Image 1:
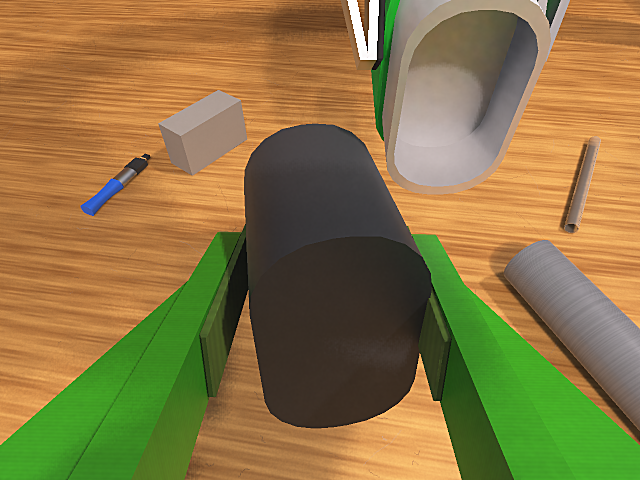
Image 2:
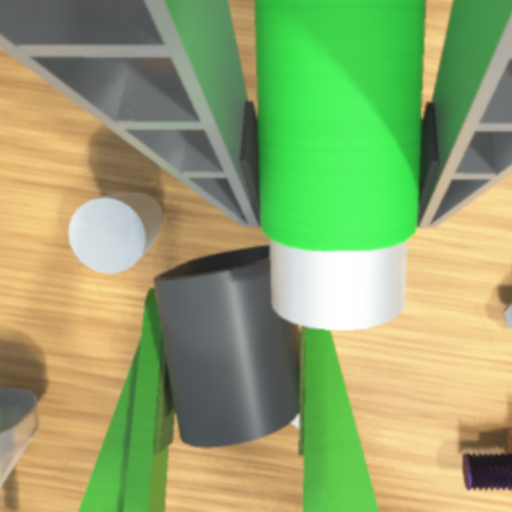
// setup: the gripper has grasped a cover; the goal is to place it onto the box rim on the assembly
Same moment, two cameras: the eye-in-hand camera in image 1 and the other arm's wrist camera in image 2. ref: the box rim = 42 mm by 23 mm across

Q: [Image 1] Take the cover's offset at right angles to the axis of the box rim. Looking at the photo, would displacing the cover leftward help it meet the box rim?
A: No
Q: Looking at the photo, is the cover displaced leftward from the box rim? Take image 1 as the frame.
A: Yes
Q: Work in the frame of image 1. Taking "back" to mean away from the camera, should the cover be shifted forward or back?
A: forward
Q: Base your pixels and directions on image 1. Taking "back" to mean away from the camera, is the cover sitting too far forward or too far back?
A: too far back
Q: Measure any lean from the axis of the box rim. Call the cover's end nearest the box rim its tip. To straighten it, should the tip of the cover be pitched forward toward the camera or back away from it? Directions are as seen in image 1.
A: The tip should be pitched forward toward the camera.
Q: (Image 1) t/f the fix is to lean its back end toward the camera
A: false
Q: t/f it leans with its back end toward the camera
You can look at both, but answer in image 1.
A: true
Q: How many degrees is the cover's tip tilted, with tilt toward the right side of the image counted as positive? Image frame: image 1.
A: -12°
